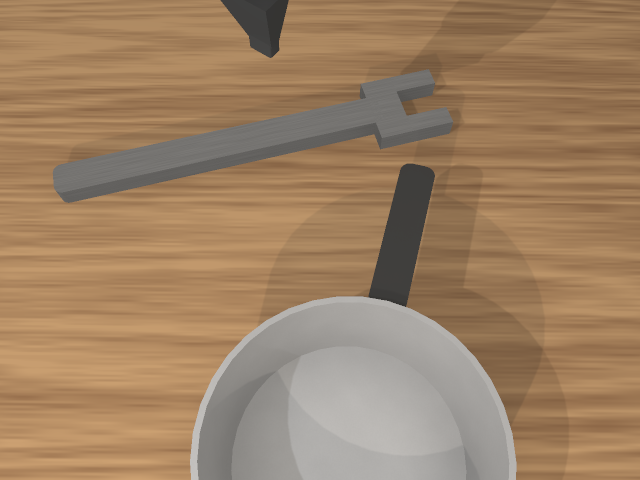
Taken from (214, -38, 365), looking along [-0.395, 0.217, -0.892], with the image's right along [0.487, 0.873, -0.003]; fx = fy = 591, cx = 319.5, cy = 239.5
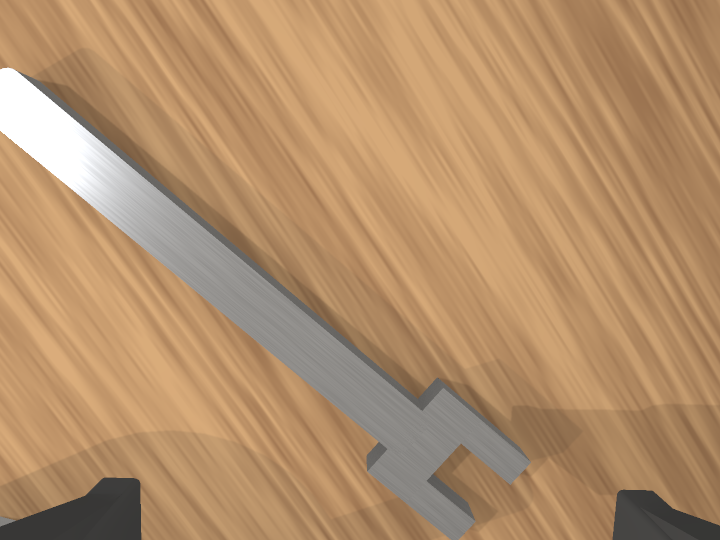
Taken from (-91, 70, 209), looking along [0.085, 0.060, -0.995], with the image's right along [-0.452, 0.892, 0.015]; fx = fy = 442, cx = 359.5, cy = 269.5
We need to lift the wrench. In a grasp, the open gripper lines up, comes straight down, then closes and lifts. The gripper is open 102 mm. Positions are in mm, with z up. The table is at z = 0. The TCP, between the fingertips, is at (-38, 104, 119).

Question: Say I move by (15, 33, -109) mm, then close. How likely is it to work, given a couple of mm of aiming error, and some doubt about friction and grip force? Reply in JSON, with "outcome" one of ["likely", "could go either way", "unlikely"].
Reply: {"outcome": "unlikely"}

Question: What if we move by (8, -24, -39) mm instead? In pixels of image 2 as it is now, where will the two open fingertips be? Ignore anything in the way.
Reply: (120, 415) and (458, 424)

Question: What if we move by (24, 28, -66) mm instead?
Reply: (271, 481) and (543, 487)
